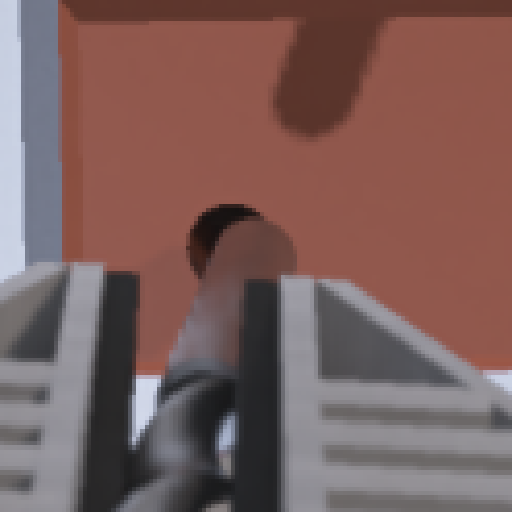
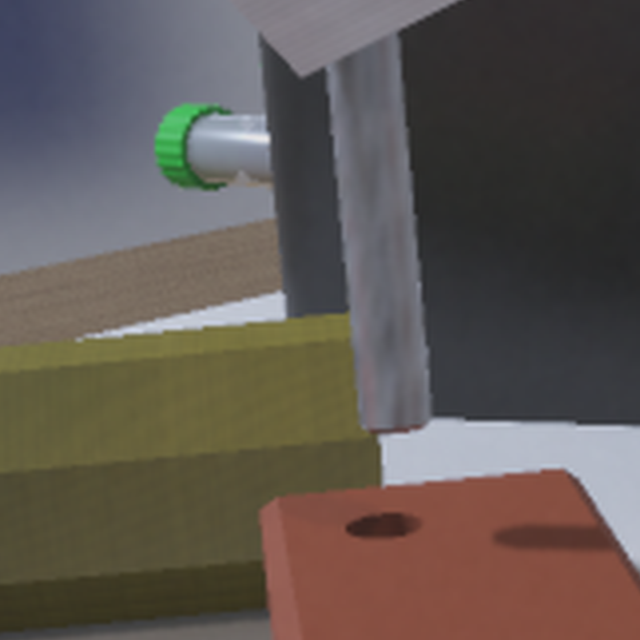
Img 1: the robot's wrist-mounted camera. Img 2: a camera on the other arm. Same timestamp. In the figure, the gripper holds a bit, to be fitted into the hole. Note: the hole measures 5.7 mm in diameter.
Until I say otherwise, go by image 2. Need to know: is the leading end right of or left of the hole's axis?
right

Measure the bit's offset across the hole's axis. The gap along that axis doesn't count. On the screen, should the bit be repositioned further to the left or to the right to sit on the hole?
It should be repositioned further to the left.

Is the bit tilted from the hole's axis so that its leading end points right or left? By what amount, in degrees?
0°

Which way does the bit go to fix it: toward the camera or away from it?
Away from the camera, 1.5 mm.

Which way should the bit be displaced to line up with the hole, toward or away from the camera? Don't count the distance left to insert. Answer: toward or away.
away
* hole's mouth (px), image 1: [231, 247]
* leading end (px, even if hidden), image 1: [256, 258]
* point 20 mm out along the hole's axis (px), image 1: [230, 342]
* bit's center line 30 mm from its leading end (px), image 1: [200, 423]
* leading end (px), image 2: [396, 428]
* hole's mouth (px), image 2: [384, 526]
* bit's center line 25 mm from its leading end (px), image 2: [364, 74]
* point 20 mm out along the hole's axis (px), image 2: [360, 254]
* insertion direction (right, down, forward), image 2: [0.11, 0.97, 0.22]
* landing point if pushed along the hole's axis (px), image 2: [405, 530]
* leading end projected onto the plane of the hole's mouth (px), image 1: [255, 226]
